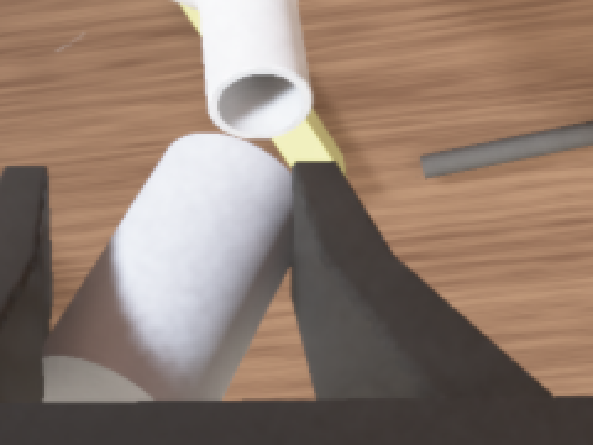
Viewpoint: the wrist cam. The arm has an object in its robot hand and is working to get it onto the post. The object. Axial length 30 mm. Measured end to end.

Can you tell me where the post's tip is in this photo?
(260, 104)
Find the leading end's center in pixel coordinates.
(235, 192)
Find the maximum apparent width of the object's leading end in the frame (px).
162
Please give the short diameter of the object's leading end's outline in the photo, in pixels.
100
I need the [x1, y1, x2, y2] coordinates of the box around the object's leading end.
[163, 131, 311, 251]
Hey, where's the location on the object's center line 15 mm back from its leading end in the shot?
(174, 298)
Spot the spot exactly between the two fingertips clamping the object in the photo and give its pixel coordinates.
(170, 232)
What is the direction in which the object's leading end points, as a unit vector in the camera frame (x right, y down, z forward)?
[0.46, -0.58, 0.67]
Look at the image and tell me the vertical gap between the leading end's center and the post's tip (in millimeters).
9.7
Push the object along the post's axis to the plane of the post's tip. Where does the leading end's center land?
(229, 124)
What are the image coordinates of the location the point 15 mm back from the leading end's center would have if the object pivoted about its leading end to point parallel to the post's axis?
(247, 313)
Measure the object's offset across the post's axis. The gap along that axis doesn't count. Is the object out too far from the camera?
Yes
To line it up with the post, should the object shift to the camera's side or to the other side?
the camera's side
